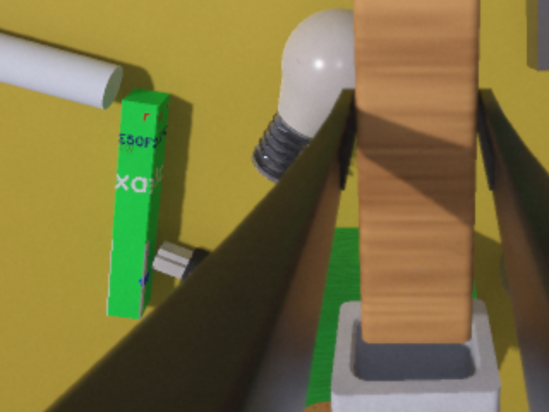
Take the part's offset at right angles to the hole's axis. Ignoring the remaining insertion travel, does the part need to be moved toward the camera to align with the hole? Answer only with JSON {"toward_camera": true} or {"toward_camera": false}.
{"toward_camera": false}

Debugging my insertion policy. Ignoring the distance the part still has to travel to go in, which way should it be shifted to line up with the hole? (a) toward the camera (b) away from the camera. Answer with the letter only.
b

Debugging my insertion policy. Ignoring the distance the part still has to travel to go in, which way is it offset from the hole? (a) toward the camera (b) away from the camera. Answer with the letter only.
a
